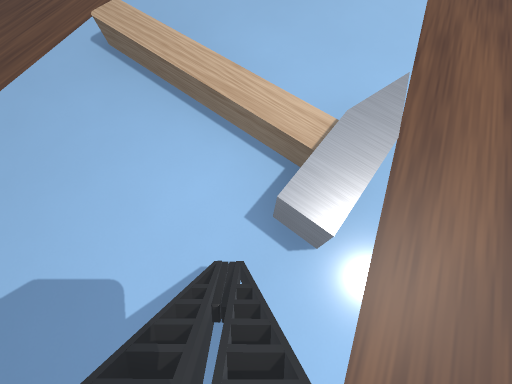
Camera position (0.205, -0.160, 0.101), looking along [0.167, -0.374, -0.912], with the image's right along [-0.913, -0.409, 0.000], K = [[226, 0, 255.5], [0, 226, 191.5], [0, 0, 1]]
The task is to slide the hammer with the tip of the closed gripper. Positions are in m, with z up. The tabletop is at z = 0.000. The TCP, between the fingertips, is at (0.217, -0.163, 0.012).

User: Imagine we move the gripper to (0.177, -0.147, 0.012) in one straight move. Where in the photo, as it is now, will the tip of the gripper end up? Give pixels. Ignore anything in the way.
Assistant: (320, 373)

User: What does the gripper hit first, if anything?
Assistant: Nothing
